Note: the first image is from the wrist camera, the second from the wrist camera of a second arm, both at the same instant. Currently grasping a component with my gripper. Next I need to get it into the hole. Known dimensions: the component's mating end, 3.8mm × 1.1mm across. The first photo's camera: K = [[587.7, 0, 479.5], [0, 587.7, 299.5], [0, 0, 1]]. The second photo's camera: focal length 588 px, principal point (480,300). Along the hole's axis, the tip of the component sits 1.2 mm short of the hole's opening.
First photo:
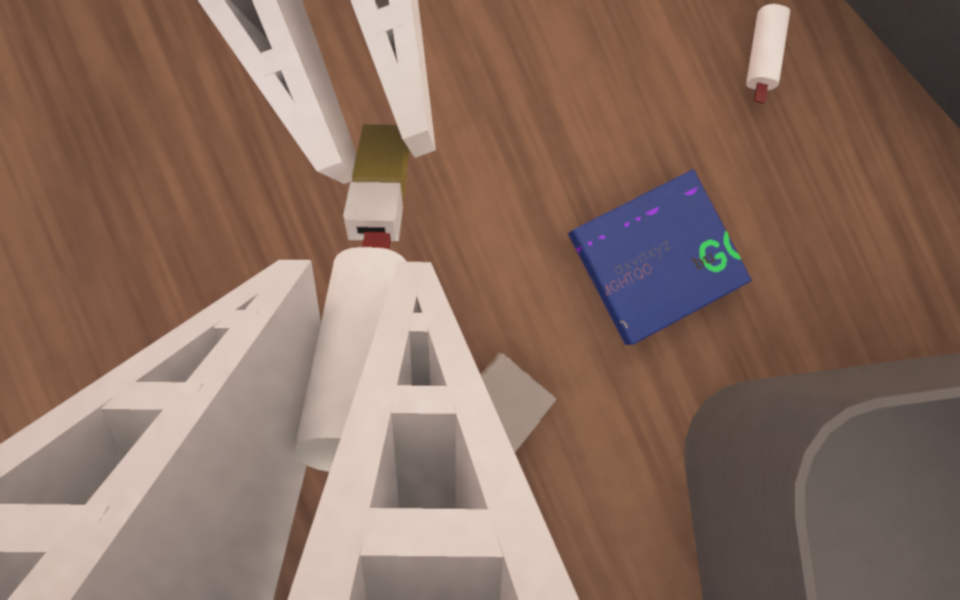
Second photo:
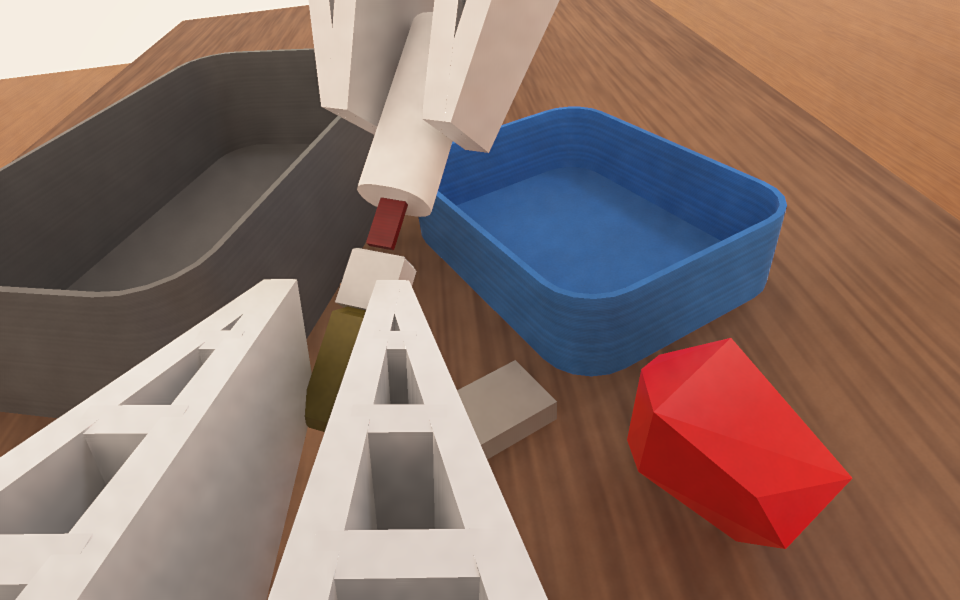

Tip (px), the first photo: (377,235)
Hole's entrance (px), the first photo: (371,230)
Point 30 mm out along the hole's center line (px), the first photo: (340,413)
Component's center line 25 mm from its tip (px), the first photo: (354,383)
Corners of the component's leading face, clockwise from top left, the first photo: (364,232), (390,232), (391,238), (365,237)
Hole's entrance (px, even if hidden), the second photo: (385,257)
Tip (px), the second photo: (379,246)
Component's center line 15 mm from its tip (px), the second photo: (410,149)
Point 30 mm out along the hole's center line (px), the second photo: (444,68)
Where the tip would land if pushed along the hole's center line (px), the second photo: (377,255)
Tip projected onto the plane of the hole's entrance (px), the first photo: (378,229)
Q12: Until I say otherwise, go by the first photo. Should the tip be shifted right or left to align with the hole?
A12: Left
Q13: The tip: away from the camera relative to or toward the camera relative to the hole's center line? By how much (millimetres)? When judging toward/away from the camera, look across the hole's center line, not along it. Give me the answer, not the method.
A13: Toward, 1 mm
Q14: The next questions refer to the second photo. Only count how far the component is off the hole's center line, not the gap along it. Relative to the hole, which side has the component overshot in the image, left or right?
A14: Left
